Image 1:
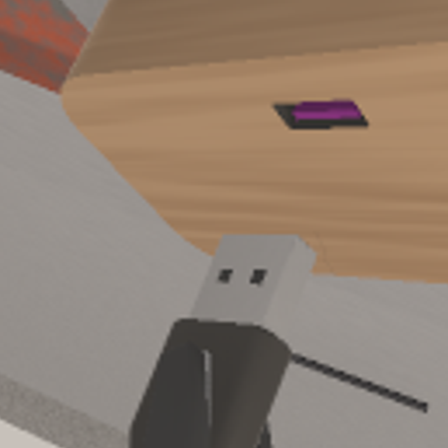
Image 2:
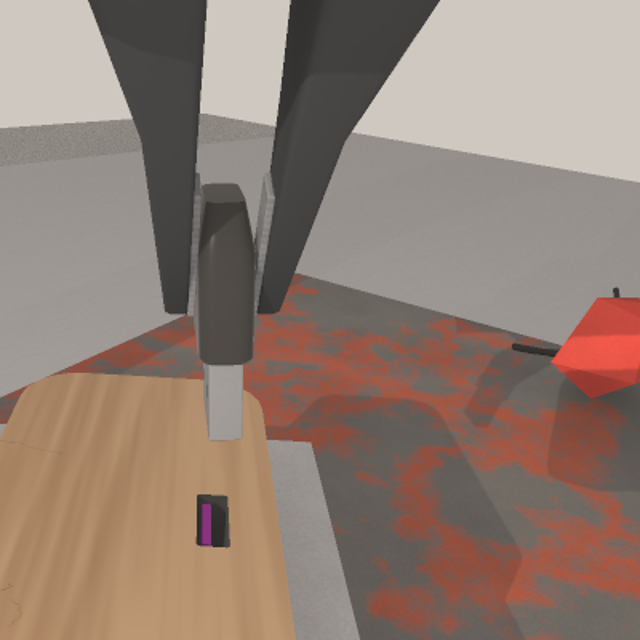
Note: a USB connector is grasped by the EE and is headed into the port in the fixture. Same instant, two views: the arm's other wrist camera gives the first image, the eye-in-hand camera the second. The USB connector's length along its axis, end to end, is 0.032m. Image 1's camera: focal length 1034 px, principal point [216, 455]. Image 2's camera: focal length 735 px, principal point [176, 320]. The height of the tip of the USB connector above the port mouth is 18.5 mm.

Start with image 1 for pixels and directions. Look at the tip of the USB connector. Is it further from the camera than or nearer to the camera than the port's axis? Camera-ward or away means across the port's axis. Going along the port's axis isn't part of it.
nearer
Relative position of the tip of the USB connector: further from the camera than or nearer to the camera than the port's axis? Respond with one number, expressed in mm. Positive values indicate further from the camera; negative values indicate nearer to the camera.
-1
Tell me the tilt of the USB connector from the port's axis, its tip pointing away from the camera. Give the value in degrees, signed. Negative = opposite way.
-3
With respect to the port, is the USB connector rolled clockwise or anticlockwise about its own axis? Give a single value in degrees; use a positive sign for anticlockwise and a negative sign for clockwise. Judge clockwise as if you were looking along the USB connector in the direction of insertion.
+4
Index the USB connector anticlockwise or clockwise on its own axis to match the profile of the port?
clockwise
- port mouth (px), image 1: [320, 115]
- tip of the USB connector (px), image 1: [269, 243]
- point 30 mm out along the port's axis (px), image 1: [222, 325]
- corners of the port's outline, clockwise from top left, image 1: [270, 104], [353, 99], [370, 127], [289, 130]
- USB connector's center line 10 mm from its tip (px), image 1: [239, 318]
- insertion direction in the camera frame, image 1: [0.40, -0.89, 0.22]
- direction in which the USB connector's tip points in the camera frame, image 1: [0.37, -0.91, 0.17]
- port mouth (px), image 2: [212, 519]
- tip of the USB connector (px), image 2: [221, 418]
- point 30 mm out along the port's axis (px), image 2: [227, 340]
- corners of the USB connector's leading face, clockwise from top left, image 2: [203, 398], [233, 397], [242, 440], [208, 442]
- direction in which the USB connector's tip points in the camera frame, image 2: [0.02, 0.92, 0.38]
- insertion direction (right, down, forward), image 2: [-0.05, 0.92, 0.39]
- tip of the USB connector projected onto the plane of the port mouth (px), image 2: [213, 525]
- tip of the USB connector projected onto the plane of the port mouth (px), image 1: [328, 115]
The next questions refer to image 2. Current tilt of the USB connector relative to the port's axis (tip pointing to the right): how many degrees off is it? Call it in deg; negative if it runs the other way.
+4
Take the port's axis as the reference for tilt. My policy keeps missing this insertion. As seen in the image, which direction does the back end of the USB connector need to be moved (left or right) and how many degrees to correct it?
Right, 4 degrees
